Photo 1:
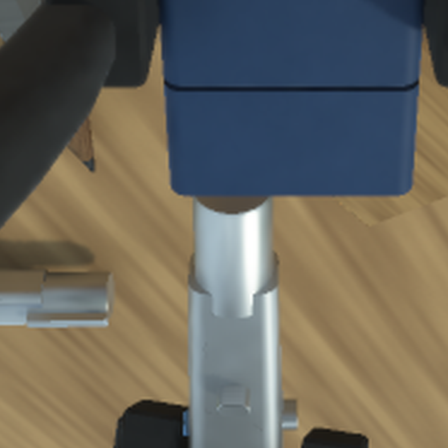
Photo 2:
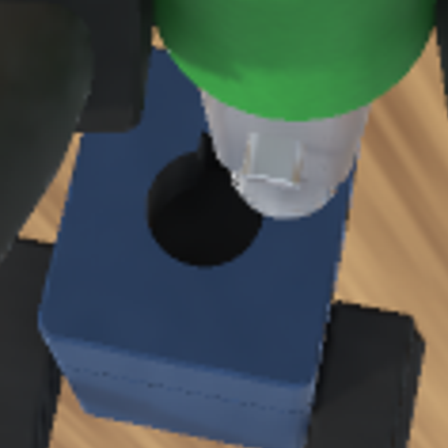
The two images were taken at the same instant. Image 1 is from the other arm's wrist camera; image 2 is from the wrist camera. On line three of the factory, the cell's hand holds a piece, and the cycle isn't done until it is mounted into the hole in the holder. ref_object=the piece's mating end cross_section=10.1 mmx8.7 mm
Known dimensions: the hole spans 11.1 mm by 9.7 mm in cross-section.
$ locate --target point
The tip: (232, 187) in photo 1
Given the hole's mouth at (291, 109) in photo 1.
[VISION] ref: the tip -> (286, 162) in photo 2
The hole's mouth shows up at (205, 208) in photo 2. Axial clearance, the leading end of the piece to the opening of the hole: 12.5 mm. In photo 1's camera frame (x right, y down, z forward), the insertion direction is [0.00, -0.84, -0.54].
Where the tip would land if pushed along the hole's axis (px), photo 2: (285, 201)
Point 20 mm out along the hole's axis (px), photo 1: (291, 250)
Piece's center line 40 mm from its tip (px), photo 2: (292, 25)
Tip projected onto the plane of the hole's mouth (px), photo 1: (229, 97)
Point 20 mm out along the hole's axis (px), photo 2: (197, 144)
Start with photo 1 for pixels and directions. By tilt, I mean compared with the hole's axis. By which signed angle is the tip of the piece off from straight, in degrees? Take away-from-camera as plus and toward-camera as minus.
+3°
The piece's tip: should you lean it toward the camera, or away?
toward
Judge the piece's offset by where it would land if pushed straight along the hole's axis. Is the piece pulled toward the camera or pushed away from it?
pushed
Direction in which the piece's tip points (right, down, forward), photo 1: [0.01, -0.87, -0.50]
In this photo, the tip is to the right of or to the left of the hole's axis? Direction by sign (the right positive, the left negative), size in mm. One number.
-6.3
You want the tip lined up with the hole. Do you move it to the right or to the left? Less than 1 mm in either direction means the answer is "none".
Right
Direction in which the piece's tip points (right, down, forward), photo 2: [0.00, 0.35, 0.94]
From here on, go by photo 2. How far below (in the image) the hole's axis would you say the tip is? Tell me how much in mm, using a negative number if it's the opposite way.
-0.5
